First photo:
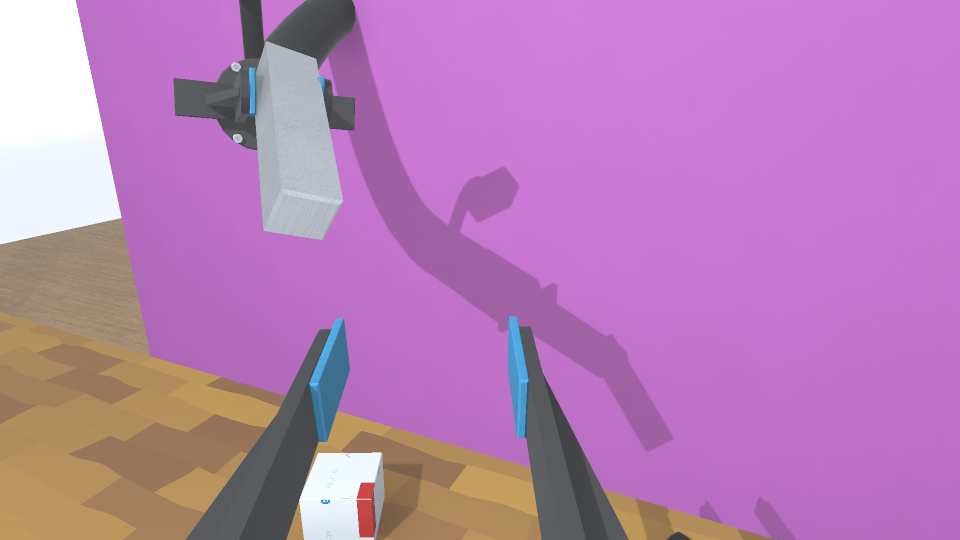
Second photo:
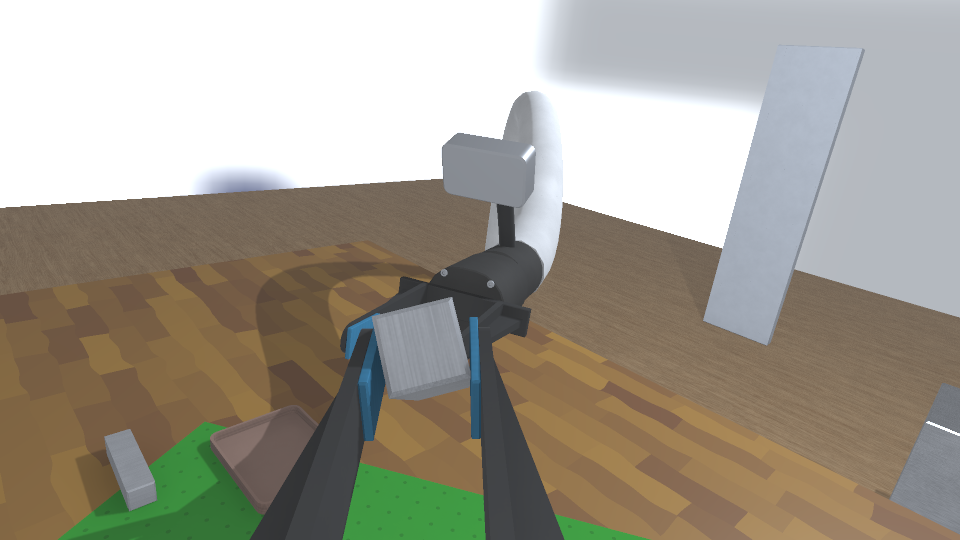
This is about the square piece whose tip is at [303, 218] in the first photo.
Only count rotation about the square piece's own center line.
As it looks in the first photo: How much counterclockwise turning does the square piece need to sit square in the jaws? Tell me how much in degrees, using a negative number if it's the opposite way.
13
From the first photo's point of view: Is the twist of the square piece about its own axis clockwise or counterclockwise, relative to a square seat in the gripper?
clockwise
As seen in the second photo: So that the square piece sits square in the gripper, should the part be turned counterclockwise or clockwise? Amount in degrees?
clockwise, 13 degrees
